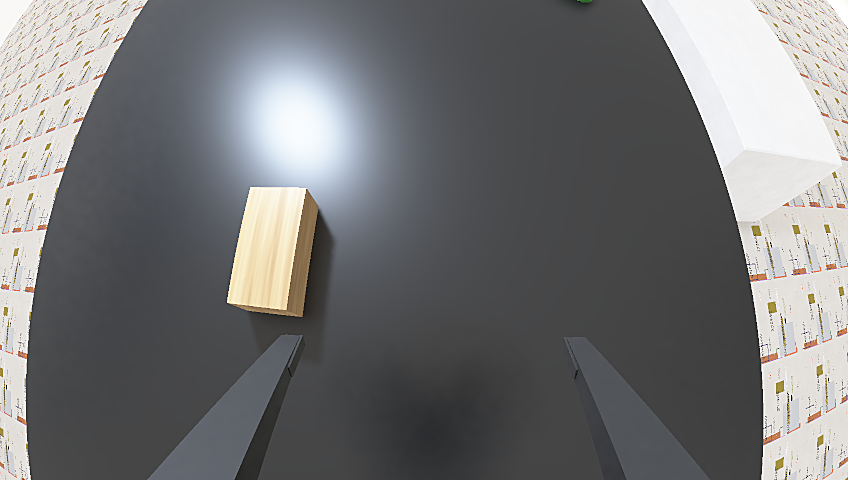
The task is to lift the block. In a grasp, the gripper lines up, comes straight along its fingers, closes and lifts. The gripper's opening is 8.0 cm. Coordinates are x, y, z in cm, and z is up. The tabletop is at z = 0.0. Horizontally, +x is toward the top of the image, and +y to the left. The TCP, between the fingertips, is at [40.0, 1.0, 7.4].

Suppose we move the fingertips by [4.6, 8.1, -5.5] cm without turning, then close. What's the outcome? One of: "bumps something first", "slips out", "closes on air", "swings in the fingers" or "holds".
holds
